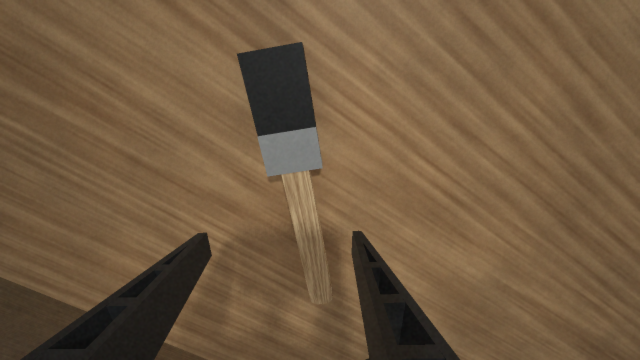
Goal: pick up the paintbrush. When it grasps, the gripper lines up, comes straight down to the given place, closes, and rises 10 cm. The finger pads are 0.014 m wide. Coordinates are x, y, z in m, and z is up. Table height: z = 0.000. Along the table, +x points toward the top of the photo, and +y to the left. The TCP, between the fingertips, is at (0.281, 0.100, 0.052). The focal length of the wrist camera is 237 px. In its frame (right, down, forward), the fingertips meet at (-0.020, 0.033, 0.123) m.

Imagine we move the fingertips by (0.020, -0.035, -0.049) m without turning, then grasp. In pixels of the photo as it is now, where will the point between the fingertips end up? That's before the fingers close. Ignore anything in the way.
(340, 174)

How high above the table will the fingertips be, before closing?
0.003 m

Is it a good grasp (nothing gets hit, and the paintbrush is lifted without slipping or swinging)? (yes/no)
no
